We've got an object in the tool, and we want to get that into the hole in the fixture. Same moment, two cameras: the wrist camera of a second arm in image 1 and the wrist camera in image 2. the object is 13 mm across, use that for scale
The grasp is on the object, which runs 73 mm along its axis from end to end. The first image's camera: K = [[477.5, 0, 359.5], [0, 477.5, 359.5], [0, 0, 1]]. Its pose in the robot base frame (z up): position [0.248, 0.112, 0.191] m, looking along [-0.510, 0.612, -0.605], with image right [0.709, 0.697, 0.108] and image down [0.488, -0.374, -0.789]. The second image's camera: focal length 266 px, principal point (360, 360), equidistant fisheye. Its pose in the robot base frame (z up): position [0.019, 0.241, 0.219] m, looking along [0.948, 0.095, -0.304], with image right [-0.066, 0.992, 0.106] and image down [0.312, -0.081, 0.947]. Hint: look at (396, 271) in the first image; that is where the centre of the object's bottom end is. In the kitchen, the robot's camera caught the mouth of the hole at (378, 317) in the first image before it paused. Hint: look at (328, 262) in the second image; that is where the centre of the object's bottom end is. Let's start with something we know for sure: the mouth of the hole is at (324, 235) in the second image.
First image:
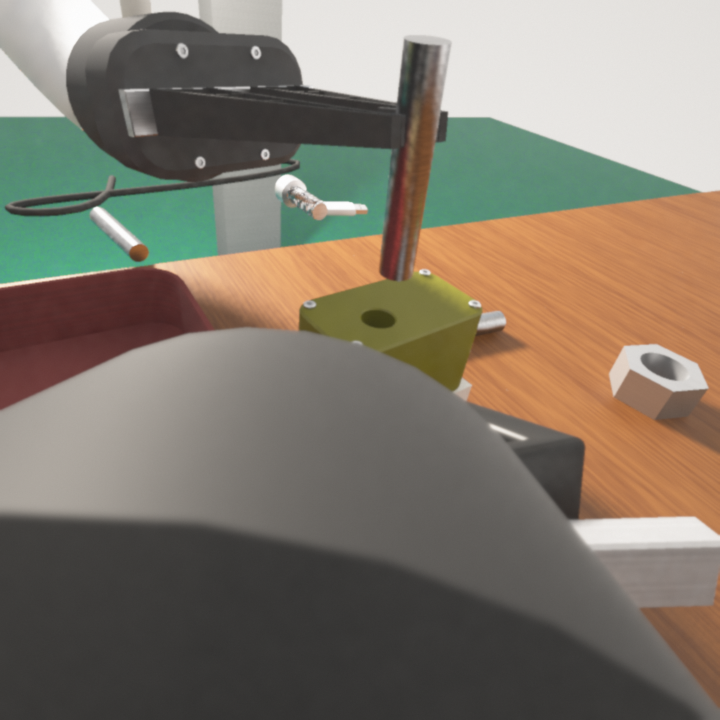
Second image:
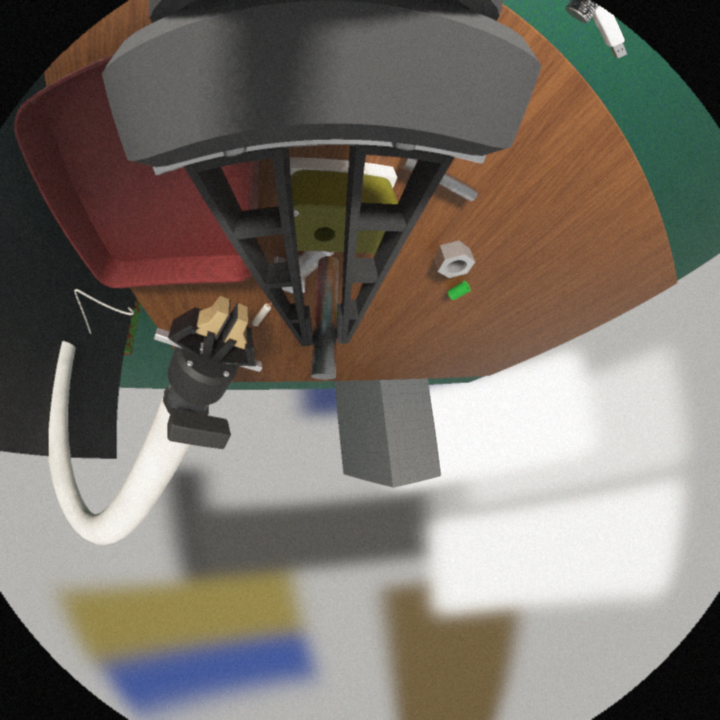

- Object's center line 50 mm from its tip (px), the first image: (415, 128)
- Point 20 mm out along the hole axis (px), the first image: (385, 272)
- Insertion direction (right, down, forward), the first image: [-0.11, 0.79, 0.61]
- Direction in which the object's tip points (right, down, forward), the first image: [-0.07, 0.73, 0.68]
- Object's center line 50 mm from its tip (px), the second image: (324, 336)
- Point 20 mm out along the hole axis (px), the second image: (325, 257)
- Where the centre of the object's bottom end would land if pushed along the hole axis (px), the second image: (327, 238)
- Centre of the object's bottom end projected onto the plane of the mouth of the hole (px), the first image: (387, 320)

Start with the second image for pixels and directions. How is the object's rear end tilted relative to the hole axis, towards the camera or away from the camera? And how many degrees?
Away, 2.1°

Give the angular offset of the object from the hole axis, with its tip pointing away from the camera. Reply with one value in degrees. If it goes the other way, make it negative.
-2.1

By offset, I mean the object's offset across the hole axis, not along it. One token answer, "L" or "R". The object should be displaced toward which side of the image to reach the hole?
L

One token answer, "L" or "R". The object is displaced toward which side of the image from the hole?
R

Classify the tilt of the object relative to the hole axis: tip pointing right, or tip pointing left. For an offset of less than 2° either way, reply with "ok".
Right

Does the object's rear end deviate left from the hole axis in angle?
Yes

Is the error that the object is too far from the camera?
Yes

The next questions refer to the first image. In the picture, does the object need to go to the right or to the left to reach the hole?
It needs to go to the left.
